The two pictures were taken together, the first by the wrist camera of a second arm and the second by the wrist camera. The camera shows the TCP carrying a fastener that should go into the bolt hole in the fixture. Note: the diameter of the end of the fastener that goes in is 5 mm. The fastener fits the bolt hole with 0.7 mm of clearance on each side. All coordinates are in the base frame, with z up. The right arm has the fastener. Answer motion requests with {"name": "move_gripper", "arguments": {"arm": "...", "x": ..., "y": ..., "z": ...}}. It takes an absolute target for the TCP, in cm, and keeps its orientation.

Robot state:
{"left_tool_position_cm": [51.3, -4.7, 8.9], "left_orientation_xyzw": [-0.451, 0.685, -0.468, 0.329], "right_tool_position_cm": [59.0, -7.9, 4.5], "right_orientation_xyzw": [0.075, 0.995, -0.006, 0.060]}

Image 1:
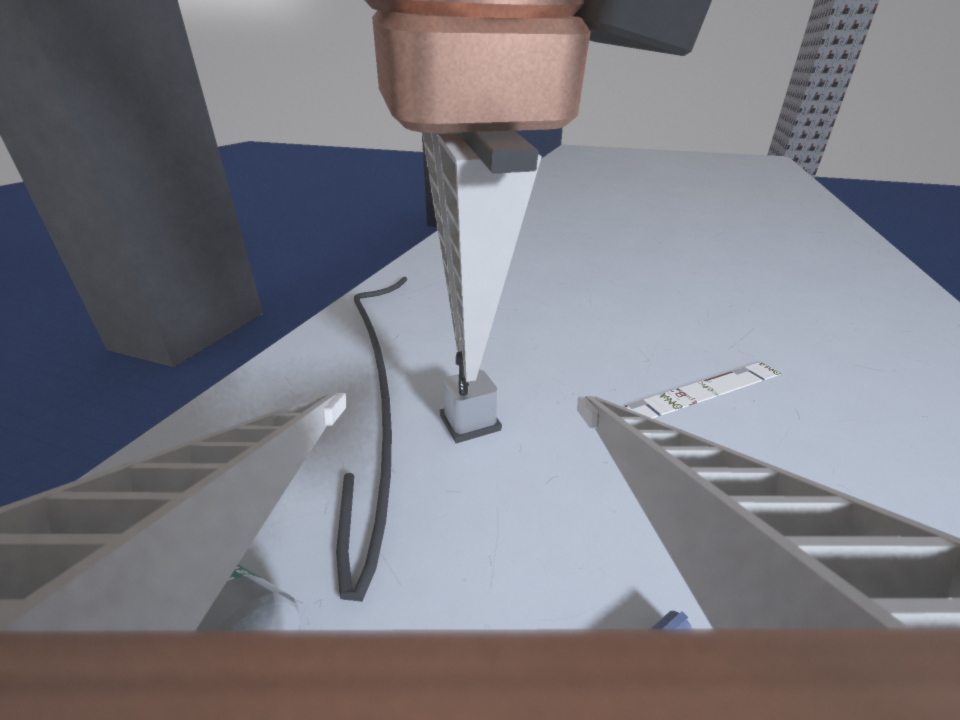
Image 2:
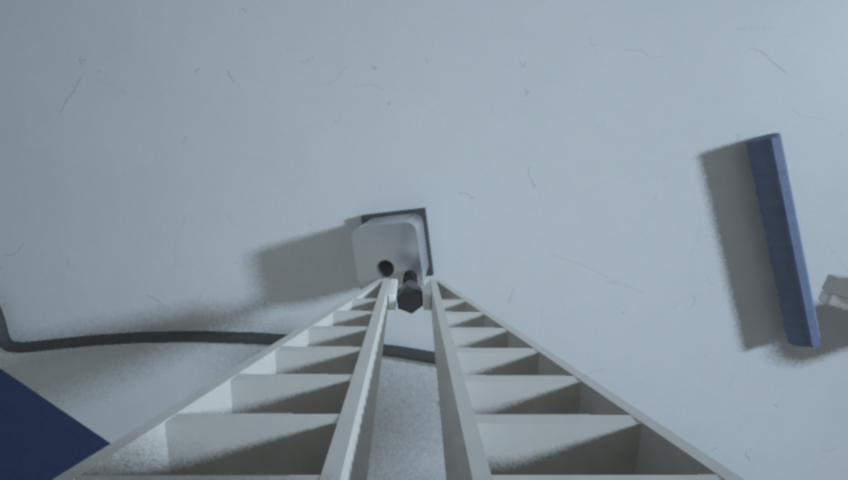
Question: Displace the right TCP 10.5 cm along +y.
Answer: {"name": "move_gripper", "arguments": {"arm": "right", "x": 59.0, "y": 2.6, "z": 4.5}}
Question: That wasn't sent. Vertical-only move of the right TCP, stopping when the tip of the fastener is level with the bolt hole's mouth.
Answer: {"name": "move_gripper", "arguments": {"arm": "right", "x": 59.0, "y": -7.9, "z": 4.4}}
